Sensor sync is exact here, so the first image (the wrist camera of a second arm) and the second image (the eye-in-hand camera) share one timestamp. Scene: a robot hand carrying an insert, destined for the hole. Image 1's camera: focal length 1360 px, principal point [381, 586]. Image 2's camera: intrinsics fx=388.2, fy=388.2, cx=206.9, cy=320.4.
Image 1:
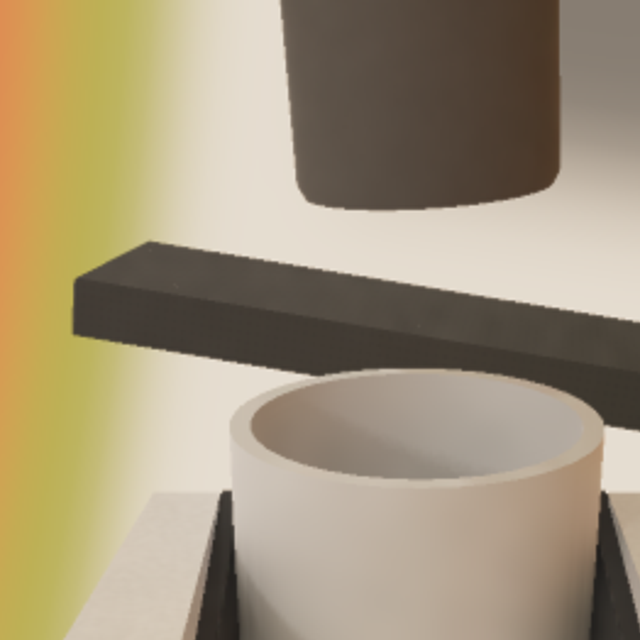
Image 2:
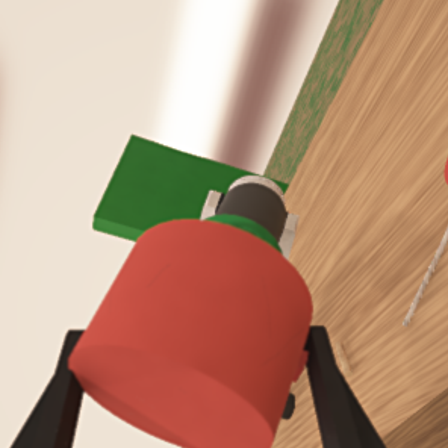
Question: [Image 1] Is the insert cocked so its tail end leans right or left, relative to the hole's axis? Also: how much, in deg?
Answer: left, 4 degrees
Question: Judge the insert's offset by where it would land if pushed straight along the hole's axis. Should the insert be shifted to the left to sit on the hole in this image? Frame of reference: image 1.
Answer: Yes
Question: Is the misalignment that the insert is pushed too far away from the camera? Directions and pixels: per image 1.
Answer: Yes
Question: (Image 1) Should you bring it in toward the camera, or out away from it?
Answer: In toward the camera
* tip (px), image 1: [428, 188]
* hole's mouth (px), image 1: [416, 420]
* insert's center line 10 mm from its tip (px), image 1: [422, 70]
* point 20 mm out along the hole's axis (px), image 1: [419, 146]
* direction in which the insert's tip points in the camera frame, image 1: [0.07, 0.91, 0.42]
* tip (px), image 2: [254, 210]
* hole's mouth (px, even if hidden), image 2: [243, 240]
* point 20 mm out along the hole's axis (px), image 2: [232, 273]
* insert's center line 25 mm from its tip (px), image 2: [234, 256]
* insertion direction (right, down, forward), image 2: [0.27, -0.79, 0.55]
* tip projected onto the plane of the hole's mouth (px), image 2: [261, 189]
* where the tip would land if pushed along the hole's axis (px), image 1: [426, 327]
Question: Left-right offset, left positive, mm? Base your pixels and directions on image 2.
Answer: -0.7 mm
